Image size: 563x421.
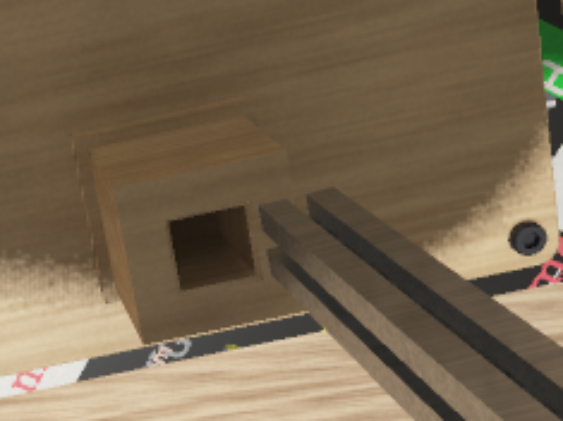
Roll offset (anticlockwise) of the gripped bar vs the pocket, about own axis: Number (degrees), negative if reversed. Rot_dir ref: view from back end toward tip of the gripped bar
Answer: 1.2

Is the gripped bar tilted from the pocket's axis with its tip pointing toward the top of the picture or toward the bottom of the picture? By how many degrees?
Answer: 0.9 degrees down

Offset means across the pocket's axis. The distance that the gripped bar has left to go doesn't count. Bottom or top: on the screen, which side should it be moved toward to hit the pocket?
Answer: bottom

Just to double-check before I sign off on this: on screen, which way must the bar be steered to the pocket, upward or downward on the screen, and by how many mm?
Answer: Downward, 6 mm

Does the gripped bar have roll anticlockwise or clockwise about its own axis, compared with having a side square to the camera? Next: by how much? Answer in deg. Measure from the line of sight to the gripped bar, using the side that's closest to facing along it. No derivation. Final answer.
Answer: 35.8 degrees clockwise

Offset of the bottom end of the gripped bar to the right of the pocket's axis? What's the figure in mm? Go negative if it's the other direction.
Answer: 9

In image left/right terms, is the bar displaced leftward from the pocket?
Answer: No
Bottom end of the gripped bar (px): [302, 231]
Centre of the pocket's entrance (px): [213, 250]
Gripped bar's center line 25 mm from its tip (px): [384, 301]
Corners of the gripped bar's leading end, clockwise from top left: [258, 205], [333, 186], [345, 257], [271, 275]
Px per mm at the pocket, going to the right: 7.2
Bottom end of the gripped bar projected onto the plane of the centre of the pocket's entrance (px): [281, 212]
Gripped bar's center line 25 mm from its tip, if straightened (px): [378, 304]
